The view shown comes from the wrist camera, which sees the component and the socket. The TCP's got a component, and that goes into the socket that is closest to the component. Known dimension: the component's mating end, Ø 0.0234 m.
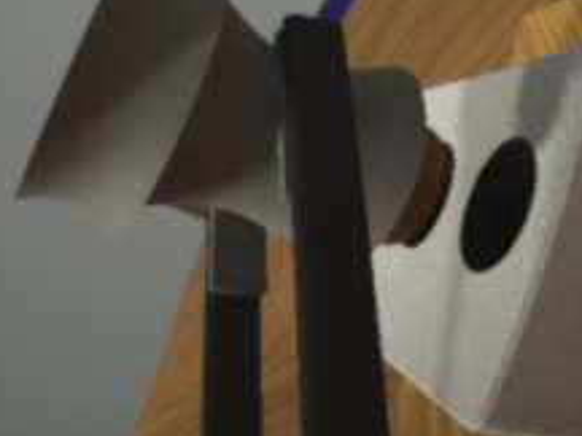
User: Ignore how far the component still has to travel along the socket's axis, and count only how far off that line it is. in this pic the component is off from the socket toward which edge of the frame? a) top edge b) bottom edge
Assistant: b

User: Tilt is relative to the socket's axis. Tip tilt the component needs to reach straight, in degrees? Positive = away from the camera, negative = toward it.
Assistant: -8°

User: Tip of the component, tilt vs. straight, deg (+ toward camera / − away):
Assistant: -8°

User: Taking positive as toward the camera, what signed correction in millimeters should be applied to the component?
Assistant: +4.6 mm

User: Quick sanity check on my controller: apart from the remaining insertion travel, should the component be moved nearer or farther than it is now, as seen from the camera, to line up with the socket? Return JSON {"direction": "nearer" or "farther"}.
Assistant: {"direction": "nearer"}
